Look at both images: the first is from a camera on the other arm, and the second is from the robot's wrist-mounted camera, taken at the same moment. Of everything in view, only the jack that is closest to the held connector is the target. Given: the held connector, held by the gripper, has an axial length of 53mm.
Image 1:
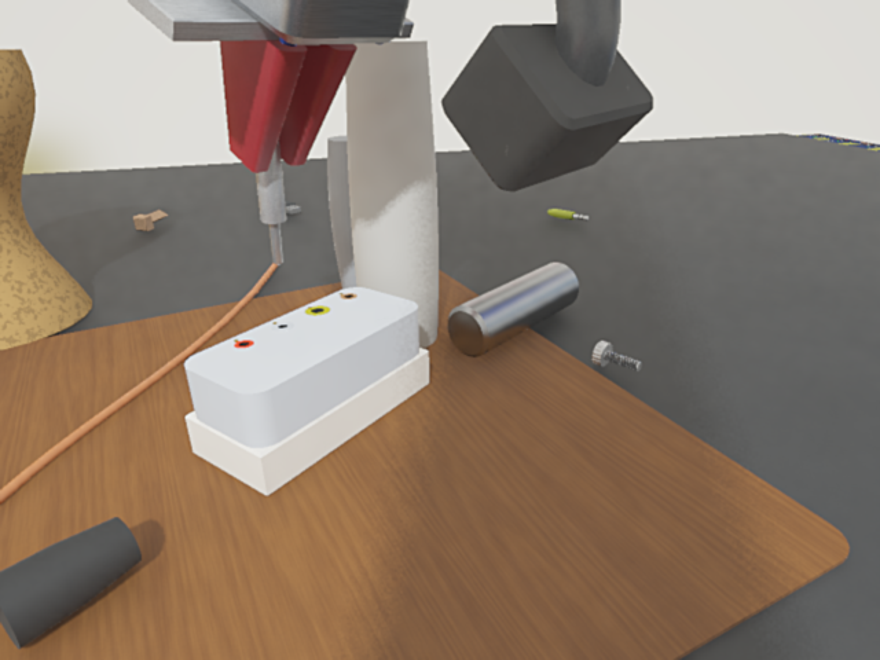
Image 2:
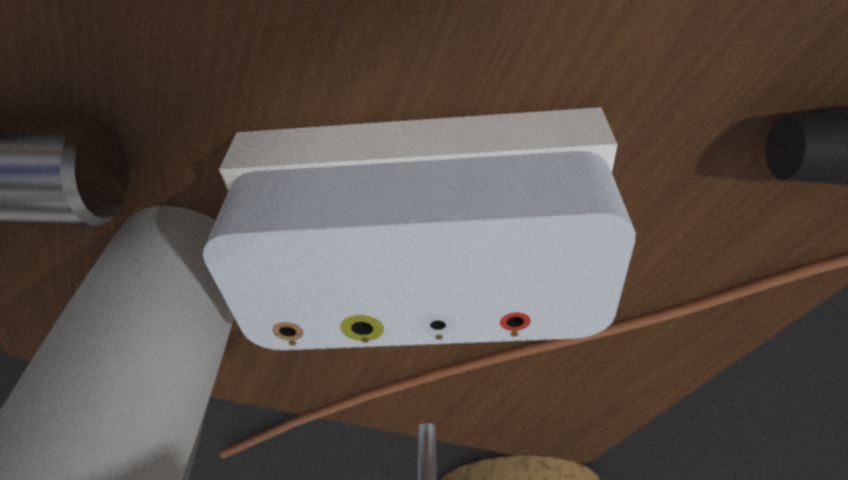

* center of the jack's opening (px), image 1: (282, 326)
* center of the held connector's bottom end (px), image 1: (278, 263)
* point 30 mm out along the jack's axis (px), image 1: (273, 257)
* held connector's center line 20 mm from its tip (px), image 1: (273, 214)
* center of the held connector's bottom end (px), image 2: (426, 425)
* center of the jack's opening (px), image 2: (437, 325)
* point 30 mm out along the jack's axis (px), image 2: (439, 438)
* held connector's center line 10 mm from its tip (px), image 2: (426, 469)
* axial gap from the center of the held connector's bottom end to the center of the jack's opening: 27 mm
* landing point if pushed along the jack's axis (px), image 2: (427, 327)
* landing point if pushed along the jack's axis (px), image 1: (286, 323)
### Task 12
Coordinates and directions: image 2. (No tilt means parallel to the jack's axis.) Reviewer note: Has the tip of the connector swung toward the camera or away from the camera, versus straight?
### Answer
The tip has swung 4° away from the camera.
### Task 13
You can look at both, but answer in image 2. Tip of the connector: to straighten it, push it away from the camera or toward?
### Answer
Toward
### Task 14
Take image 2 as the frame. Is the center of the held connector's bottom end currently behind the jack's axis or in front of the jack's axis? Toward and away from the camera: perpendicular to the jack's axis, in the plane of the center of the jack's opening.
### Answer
behind
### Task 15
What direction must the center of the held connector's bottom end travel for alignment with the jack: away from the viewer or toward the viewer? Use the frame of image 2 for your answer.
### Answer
toward
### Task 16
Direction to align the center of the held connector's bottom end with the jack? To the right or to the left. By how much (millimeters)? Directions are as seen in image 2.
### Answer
3 mm right
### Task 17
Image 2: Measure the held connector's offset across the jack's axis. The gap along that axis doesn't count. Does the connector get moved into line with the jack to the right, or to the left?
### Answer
right
